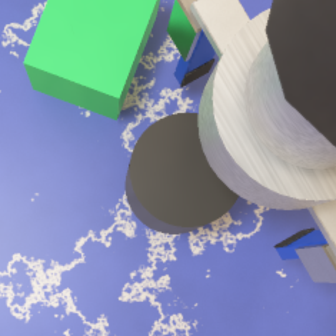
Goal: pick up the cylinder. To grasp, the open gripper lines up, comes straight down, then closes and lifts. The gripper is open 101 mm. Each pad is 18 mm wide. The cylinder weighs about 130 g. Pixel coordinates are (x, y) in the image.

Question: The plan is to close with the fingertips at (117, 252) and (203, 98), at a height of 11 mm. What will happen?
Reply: It's held firmly, and lifts cleanly.
